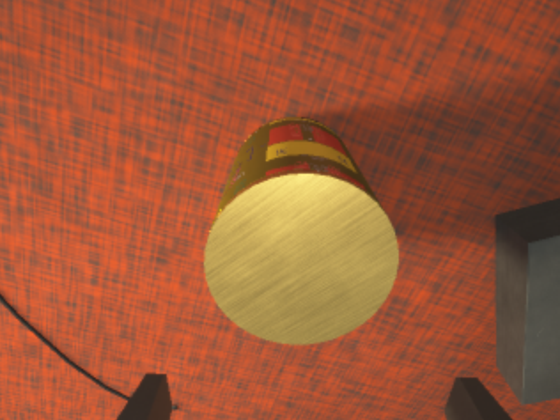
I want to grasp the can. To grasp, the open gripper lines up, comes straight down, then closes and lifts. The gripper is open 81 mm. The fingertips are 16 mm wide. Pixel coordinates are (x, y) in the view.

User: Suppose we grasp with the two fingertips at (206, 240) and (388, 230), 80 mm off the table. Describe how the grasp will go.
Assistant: It's held firmly, and lifts cleanly.
